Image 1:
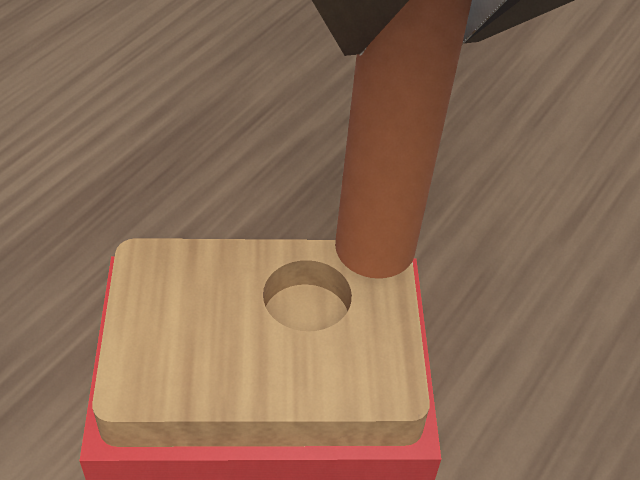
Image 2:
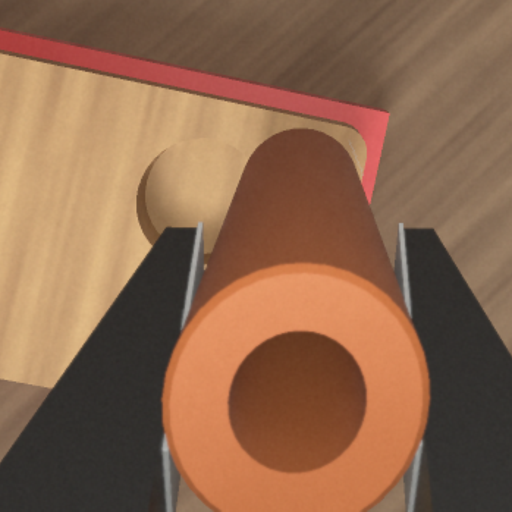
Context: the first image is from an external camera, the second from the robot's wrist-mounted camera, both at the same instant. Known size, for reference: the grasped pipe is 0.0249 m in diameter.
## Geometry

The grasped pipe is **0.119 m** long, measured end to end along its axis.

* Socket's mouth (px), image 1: (307, 294)
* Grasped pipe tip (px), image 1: (375, 246)
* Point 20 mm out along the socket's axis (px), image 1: (309, 253)
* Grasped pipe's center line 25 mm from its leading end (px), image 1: (384, 191)
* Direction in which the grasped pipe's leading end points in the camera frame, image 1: [-0.06, 0.63, 0.77]
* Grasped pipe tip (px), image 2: (300, 187)
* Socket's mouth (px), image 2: (199, 201)
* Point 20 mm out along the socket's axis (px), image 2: (189, 216)
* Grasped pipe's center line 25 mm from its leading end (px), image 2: (299, 209)
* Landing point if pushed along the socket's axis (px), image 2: (300, 179)
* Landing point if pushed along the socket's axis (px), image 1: (371, 272)
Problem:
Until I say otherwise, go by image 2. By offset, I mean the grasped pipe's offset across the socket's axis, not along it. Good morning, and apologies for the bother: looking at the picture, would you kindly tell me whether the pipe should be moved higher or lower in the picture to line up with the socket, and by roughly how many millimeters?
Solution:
Lower, by 4.4 mm
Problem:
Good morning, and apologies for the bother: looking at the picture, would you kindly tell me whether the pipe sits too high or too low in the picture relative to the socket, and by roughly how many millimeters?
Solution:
Too high, by 4.4 mm
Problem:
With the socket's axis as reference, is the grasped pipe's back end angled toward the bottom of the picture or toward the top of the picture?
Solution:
Down
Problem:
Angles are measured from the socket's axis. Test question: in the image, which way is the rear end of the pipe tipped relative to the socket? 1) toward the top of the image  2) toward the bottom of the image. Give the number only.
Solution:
2
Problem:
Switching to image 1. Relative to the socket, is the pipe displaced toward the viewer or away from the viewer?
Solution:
Away from the viewer
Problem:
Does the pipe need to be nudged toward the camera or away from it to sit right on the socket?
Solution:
Toward it
